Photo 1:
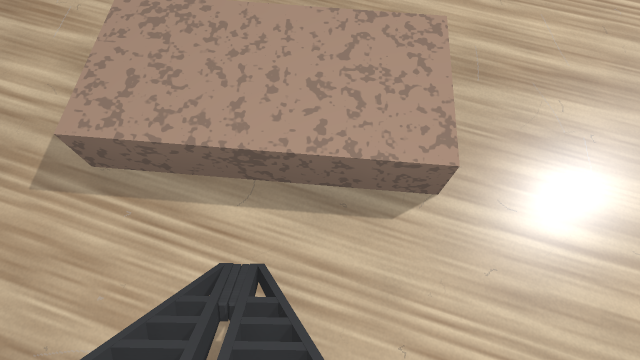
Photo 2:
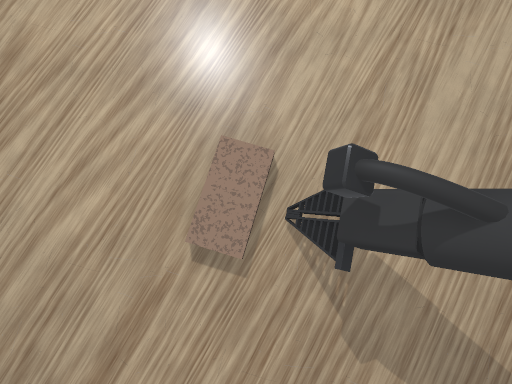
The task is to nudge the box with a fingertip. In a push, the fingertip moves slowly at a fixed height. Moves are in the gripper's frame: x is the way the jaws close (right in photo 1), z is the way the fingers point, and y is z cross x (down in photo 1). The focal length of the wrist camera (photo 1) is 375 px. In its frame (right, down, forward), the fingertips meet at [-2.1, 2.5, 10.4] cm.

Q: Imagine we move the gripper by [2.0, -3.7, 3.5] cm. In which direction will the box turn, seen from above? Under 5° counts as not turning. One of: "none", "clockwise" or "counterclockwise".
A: counterclockwise

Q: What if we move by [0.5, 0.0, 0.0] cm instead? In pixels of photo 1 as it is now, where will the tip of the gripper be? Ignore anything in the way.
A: [260, 271]

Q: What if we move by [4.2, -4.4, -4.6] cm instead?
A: [493, 175]

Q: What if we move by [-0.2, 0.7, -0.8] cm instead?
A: [231, 312]
